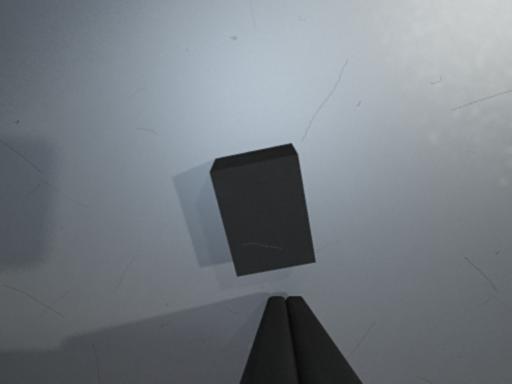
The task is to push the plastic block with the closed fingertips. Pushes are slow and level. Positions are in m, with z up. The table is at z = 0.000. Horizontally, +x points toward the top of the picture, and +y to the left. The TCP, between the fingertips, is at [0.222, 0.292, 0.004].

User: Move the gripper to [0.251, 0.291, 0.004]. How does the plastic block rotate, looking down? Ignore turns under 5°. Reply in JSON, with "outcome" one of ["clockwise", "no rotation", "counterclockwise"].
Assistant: {"outcome": "counterclockwise"}
